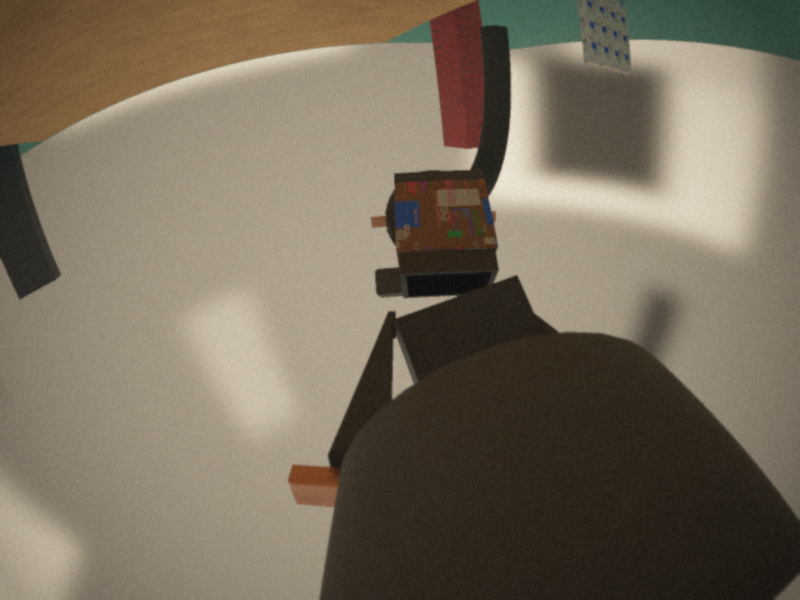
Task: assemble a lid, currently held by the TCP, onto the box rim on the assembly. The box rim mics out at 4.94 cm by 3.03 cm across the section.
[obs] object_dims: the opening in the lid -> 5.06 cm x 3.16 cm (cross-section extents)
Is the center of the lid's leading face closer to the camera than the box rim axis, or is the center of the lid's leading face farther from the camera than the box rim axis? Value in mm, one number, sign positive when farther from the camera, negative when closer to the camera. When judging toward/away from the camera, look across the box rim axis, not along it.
-19.1
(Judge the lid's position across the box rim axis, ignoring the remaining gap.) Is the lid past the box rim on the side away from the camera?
No
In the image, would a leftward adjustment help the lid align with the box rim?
Yes
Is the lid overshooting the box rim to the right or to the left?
right
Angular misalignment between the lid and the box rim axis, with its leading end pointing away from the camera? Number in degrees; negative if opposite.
-11
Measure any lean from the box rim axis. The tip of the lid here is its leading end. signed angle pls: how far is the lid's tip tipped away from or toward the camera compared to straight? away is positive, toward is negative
-11°
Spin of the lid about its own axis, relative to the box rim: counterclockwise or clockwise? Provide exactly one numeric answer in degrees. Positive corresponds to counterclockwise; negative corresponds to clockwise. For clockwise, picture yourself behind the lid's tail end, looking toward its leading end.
-3
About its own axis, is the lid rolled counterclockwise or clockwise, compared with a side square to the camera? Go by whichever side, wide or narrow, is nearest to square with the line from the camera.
Clockwise
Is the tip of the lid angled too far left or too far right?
Too far left
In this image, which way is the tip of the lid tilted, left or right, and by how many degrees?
Left, 17 degrees
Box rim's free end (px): (448, 285)
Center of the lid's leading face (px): (452, 306)
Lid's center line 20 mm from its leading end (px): (468, 347)
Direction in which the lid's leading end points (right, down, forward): [-0.34, -0.91, 0.23]
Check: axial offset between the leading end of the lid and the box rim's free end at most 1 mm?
No
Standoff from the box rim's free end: 19.6 mm
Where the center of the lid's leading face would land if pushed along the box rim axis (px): (448, 268)
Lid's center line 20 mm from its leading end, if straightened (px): (455, 348)
